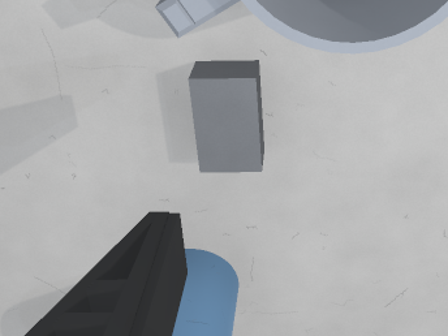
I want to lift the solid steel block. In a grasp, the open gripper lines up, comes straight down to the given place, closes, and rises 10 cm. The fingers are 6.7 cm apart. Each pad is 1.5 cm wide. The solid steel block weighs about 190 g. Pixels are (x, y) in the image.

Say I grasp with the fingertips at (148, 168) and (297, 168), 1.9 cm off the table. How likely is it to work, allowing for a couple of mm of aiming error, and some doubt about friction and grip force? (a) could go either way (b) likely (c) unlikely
a
